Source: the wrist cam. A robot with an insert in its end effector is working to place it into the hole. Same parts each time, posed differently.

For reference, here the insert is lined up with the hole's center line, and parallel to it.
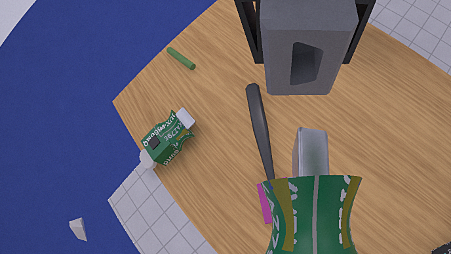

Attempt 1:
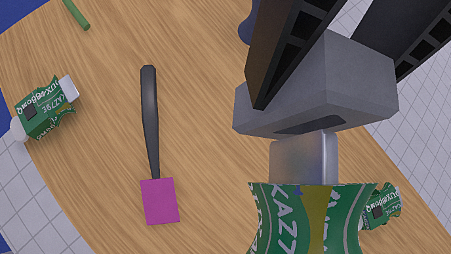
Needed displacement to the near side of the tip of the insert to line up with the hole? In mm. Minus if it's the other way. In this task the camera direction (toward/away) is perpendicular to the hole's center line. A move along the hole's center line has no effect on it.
-1

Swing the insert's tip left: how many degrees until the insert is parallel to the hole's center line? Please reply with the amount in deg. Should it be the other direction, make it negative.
-1

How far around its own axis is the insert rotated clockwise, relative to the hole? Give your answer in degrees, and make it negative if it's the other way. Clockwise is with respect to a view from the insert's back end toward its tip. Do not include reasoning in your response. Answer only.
-3
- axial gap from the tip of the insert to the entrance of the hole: 3 mm

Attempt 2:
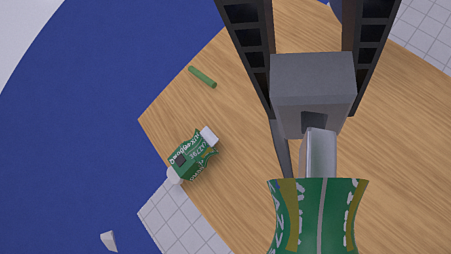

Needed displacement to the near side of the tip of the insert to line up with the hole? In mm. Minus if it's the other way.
-18

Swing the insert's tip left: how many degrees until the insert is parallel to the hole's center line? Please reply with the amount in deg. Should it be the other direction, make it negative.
3

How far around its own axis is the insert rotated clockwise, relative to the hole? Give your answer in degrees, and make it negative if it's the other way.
5
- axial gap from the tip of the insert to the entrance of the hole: 10 mm

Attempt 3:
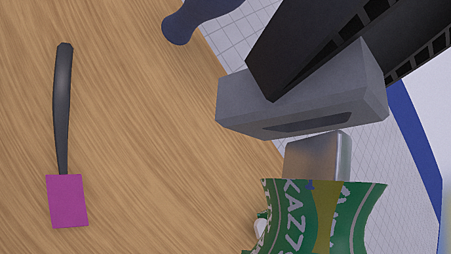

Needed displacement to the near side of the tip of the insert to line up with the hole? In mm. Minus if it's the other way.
-1

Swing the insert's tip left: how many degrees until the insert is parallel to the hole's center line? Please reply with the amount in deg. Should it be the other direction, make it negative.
7

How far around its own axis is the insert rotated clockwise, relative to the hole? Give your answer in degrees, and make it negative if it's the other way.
-30
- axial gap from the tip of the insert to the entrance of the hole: 5 mm

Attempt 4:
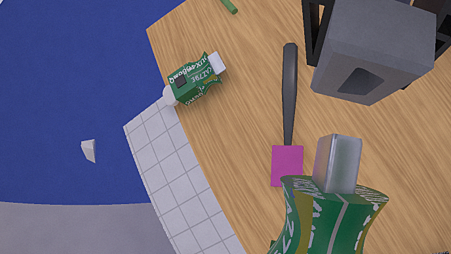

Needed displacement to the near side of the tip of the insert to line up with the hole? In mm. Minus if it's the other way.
-5

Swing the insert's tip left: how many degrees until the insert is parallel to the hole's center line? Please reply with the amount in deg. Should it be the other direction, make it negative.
-5

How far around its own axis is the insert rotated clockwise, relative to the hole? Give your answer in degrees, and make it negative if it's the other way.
0
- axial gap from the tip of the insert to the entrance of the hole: 16 mm
